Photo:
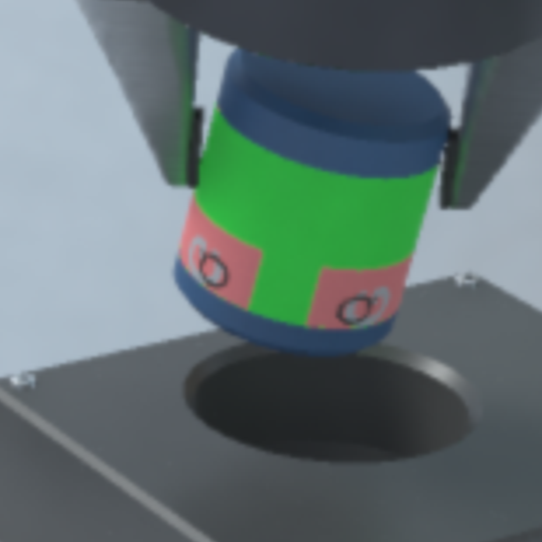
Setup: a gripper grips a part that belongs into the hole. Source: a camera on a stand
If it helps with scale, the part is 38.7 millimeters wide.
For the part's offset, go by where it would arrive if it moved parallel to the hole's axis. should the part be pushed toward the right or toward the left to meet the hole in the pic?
toward the right
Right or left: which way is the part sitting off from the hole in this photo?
left
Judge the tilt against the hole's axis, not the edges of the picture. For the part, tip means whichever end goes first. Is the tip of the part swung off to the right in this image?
No.
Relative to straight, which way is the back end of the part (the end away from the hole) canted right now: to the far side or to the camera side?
Camera side
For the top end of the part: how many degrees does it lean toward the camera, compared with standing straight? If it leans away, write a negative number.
+3°
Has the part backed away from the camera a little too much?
No
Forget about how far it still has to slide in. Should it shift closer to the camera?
No
